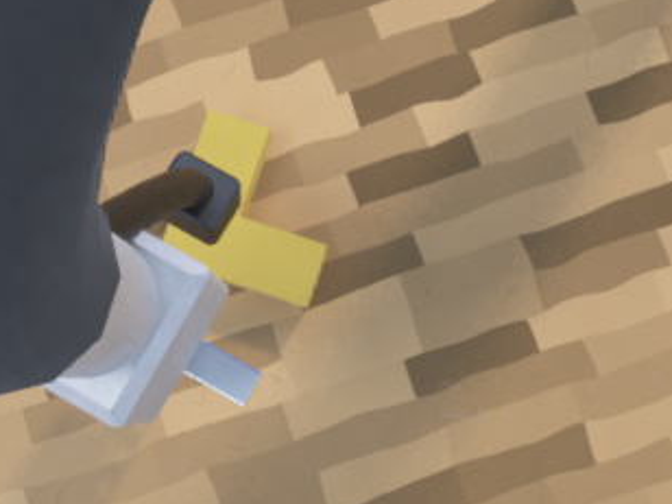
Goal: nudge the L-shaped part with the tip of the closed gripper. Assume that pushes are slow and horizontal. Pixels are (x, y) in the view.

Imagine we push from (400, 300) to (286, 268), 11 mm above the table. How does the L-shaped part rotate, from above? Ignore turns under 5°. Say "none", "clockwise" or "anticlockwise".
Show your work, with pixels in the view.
In the view, it goes mostly left.
The center of mass is at (237, 220).
The push's line passes below the center of mass.
Pushing left, below the center of mass, turns it clockwise.
Answer: clockwise
